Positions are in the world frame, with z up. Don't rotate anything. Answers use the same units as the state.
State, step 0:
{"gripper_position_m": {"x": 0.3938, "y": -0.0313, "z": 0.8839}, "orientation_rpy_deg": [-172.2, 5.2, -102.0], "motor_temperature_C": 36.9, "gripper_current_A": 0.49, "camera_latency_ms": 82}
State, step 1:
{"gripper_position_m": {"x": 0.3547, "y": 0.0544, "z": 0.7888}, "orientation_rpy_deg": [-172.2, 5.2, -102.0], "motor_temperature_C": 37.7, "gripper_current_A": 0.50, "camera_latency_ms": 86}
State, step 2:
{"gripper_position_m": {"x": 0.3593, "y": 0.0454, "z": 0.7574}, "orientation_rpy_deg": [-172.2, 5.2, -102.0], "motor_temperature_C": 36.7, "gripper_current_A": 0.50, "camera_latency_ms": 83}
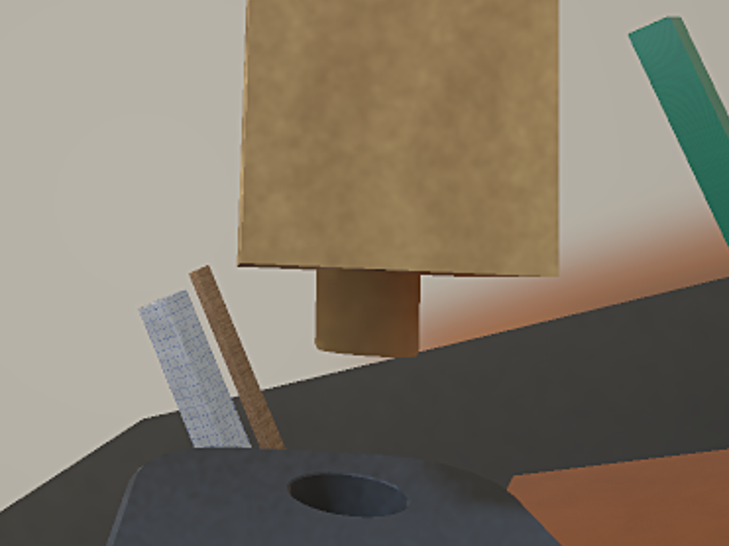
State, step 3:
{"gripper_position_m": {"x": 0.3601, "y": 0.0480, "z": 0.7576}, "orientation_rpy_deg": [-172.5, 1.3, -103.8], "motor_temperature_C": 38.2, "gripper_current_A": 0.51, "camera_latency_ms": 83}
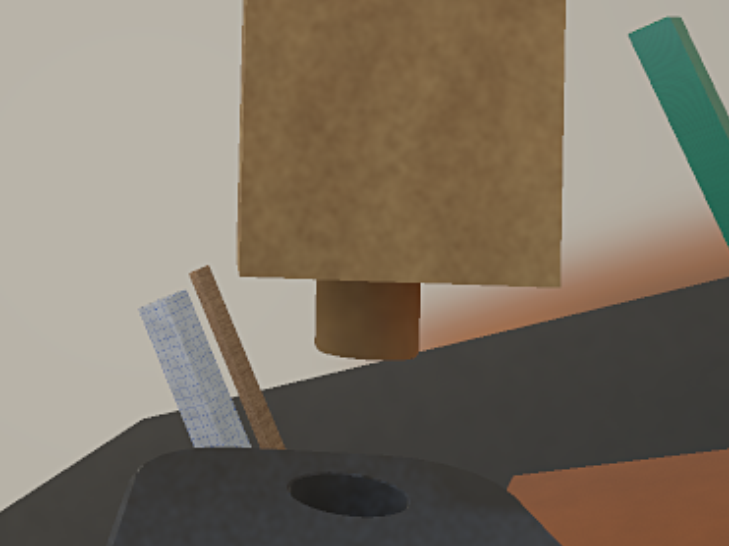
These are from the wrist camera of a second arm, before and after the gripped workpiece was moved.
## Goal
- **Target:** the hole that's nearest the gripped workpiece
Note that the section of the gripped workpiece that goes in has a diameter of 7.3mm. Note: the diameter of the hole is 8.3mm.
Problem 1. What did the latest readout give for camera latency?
83 ms
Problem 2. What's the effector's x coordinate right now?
0.3601
